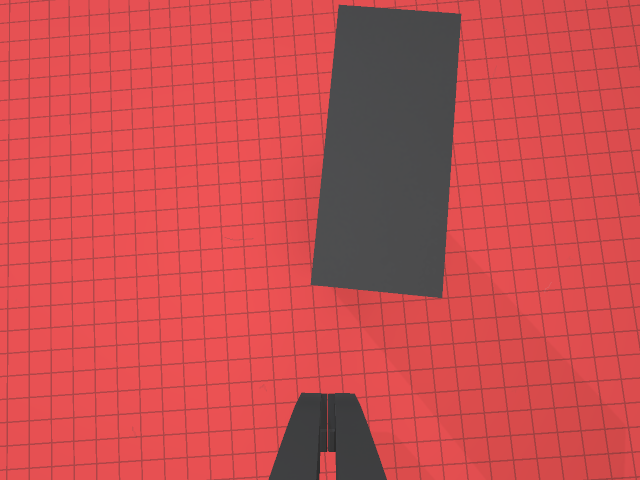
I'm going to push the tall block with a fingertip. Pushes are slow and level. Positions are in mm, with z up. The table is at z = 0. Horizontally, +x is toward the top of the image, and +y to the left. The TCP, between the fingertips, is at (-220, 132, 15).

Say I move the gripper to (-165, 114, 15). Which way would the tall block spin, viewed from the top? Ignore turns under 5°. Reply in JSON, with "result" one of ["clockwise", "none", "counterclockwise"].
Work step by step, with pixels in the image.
The push goes from (327, 402) to (377, 250).
In the image, it goes mostly up.
The center of mass is at (363, 196). Projected to the push's height, it's at (355, 212).
The push's line passes right of the center of mass.
Pushing up, right of the center of mass, turns it counterclockwise.
Answer: {"result": "counterclockwise"}
